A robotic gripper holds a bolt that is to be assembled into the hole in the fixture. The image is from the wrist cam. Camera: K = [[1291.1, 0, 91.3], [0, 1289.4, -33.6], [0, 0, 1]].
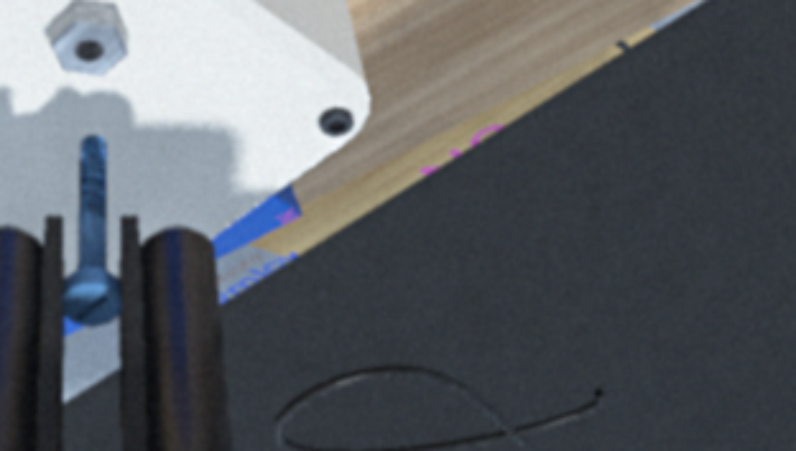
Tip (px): [93, 144]
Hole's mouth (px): [89, 51]
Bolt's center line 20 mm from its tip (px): [92, 279]
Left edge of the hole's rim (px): [74, 51]
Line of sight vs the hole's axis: 41.7°
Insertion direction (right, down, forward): [0.00, -0.61, 0.79]
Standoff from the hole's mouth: 7.4 mm
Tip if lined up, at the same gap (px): [88, 98]
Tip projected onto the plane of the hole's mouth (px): [93, 96]

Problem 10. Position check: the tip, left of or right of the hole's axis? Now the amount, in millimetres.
Right, 0.5 mm

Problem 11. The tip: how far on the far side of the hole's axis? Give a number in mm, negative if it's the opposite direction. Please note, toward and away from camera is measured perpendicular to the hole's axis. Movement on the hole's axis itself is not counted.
6.9

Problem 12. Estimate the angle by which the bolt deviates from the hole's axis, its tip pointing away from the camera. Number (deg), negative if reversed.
5.9

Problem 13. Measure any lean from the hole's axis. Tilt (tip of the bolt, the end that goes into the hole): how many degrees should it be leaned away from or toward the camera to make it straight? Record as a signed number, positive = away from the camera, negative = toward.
-5.9°
